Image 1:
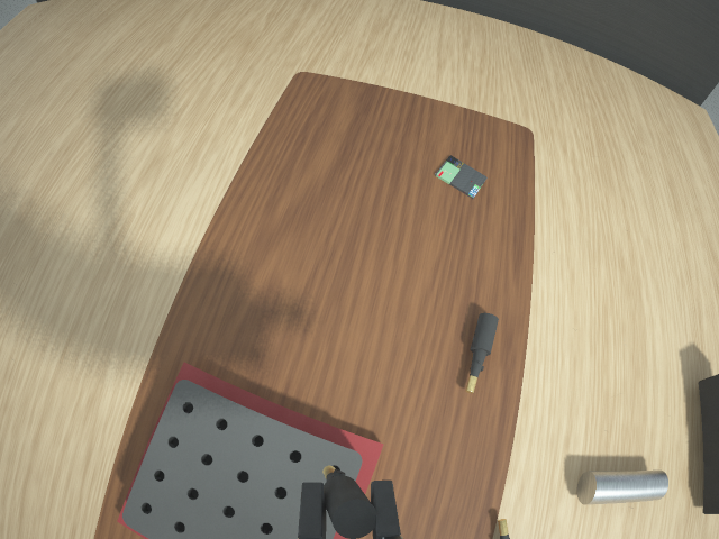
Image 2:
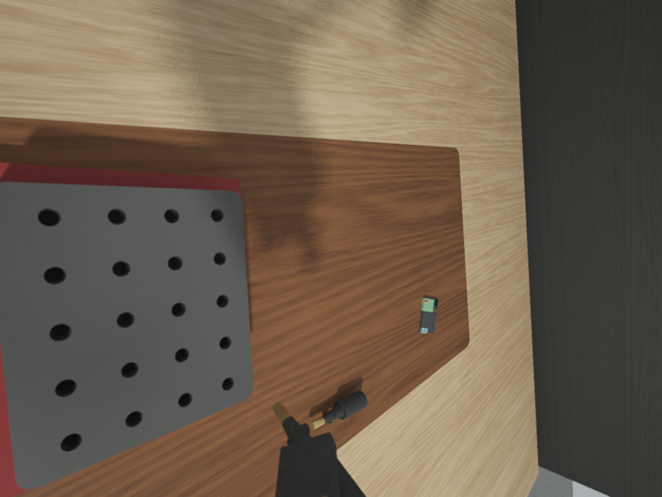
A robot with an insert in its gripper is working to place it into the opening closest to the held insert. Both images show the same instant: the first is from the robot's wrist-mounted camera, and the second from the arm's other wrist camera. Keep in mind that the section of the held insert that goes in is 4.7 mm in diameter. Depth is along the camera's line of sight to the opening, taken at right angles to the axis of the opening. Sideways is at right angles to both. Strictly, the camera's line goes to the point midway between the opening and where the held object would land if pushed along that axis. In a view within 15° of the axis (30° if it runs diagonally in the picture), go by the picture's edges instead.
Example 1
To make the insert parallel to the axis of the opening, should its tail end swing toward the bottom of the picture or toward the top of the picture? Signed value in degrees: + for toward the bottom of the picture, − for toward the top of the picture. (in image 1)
-13
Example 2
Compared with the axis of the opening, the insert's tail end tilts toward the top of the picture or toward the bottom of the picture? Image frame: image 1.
Down
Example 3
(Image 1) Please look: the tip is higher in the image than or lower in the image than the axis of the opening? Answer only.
Higher
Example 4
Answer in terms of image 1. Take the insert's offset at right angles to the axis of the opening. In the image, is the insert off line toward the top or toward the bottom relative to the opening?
Toward the top
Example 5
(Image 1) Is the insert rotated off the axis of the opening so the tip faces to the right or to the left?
Left
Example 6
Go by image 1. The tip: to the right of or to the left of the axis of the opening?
Left
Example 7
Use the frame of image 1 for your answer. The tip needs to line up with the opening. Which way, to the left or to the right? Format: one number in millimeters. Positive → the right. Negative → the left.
2
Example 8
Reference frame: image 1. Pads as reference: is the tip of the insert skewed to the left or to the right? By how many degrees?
10° left
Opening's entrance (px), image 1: (334, 471)
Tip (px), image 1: (329, 471)
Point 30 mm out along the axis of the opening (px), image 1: (334, 475)
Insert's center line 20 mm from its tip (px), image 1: (338, 488)
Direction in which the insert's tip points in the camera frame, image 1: [-0.22, 0.20, 0.96]
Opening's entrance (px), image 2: (228, 384)
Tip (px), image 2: (277, 406)
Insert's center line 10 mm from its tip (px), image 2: (289, 424)
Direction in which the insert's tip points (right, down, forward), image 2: [-0.55, -0.25, 0.80]
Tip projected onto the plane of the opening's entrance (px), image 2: (230, 377)
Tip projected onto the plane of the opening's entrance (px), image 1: (329, 466)
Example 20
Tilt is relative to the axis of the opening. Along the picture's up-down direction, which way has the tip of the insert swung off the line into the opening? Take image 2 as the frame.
Upward
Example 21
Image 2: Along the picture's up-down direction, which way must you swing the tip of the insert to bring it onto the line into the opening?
Downward
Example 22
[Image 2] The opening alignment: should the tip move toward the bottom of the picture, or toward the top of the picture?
Down
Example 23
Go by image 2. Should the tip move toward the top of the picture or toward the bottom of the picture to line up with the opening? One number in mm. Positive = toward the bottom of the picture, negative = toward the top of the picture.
3
